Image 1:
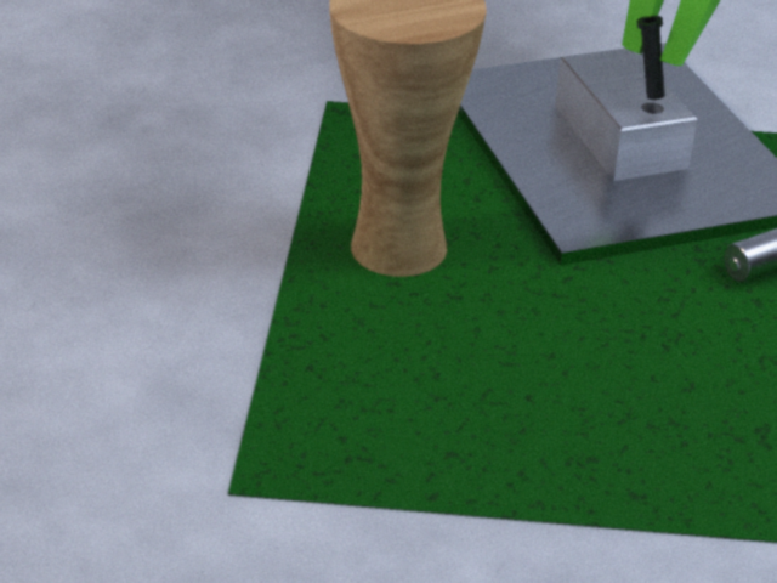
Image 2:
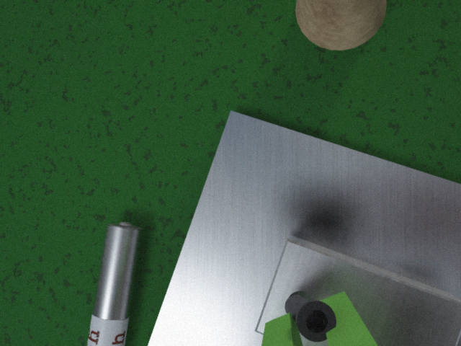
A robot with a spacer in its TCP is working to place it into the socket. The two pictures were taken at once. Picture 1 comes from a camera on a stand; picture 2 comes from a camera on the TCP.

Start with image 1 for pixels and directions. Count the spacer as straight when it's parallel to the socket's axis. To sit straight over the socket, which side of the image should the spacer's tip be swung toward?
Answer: Left
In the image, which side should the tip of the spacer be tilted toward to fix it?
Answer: Left
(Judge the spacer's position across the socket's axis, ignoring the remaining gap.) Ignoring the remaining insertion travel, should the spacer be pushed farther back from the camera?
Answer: Yes.
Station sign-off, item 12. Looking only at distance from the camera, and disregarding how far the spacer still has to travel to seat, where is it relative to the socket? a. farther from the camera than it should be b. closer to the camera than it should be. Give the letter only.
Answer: b
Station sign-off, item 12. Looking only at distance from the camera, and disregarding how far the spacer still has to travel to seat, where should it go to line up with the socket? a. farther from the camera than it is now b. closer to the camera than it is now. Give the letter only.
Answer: a
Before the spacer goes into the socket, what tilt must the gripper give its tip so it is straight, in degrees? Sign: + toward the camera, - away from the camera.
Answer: -4°
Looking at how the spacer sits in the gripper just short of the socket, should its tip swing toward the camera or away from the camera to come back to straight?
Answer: Its tip should swing 4° away from the camera.
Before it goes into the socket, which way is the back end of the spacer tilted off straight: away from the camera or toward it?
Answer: The back end is tilted 4° away from the camera.
